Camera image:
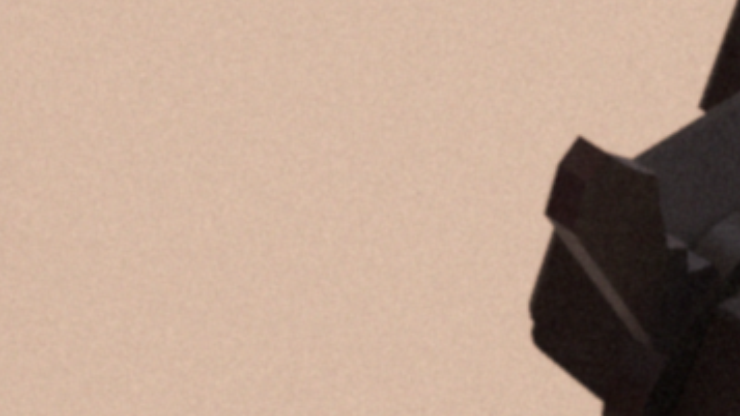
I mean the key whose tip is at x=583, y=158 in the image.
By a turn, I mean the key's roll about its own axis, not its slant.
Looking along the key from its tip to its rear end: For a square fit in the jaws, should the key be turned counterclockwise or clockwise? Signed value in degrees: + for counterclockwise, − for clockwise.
-5

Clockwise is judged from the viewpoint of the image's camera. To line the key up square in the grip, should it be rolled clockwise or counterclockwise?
Clockwise

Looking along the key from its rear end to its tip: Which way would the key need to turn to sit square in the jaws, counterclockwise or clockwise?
Counterclockwise

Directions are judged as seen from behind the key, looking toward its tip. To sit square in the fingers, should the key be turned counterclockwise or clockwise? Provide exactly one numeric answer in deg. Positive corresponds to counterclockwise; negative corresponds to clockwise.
+5
